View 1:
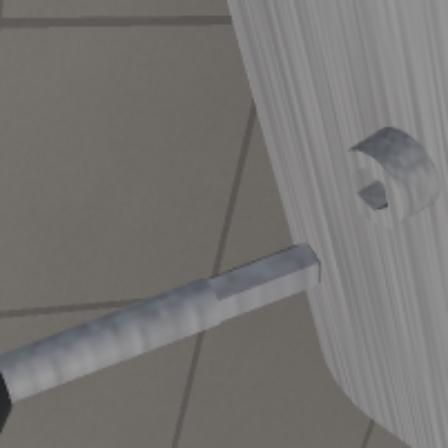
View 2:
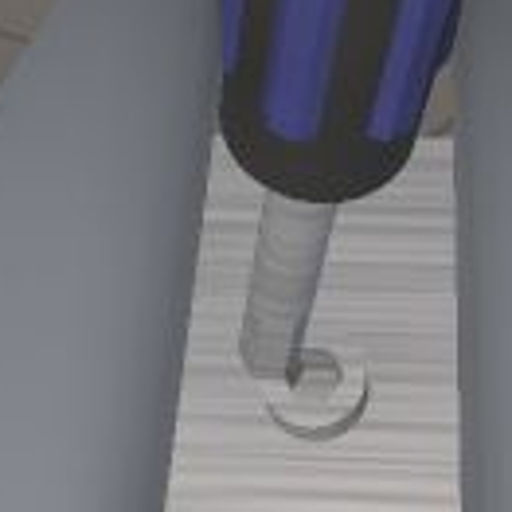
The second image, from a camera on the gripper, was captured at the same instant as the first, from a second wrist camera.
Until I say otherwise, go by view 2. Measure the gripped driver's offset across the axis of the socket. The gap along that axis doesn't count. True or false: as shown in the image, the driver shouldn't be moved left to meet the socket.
True

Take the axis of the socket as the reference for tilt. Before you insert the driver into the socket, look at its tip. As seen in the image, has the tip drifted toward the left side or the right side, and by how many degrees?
The left side, 11 degrees

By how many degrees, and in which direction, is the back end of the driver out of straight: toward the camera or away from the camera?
3°, away from the camera

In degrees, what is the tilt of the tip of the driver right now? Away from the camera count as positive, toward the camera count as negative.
-3°
